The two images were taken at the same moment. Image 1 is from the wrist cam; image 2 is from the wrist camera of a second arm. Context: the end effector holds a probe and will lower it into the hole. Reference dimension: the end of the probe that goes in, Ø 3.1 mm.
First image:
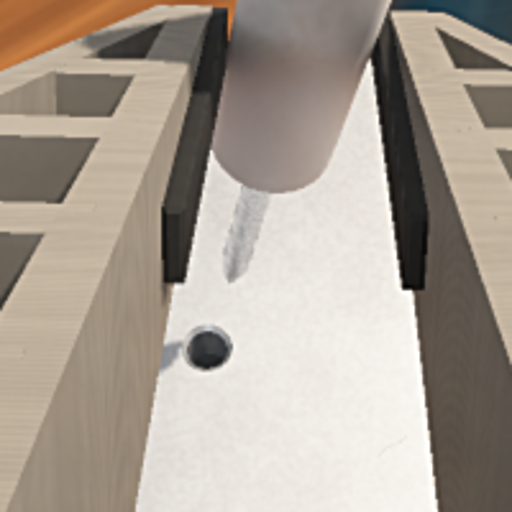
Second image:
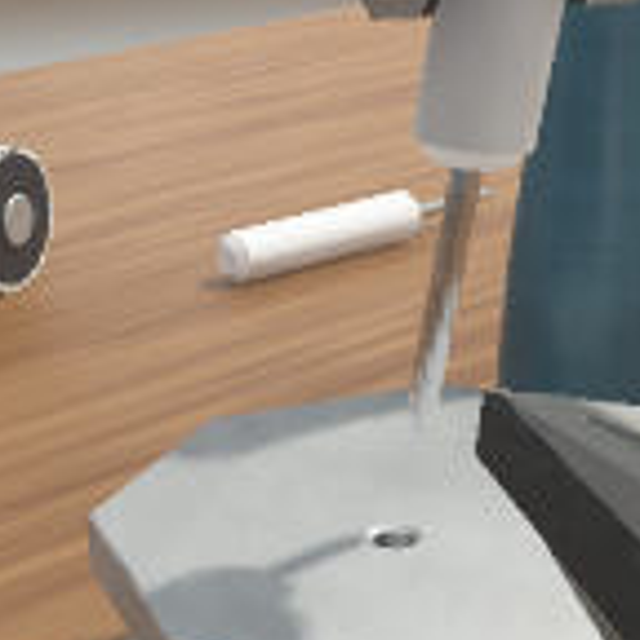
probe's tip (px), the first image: (229, 282)
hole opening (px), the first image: (207, 347)
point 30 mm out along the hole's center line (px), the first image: (194, 221)
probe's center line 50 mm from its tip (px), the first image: (307, 15)
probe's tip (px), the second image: (415, 440)
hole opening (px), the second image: (393, 536)
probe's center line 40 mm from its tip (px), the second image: (490, 45)
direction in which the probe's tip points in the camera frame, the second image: [-0.06, 0.90, 0.42]
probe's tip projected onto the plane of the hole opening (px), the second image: (413, 519)
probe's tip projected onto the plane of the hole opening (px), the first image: (231, 317)
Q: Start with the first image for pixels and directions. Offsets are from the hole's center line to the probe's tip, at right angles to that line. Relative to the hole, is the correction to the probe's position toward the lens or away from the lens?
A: Toward the lens
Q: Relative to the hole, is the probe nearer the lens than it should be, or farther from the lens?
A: Farther
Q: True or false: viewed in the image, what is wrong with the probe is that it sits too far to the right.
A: True
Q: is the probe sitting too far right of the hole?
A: yes
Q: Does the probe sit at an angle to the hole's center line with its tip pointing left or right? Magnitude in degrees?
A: left, 8°
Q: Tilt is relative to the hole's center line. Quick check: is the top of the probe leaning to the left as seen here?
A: No.
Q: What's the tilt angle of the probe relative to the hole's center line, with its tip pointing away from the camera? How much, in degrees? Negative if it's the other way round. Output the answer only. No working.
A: 2
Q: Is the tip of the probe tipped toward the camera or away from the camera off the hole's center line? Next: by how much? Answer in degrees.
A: away, 2°
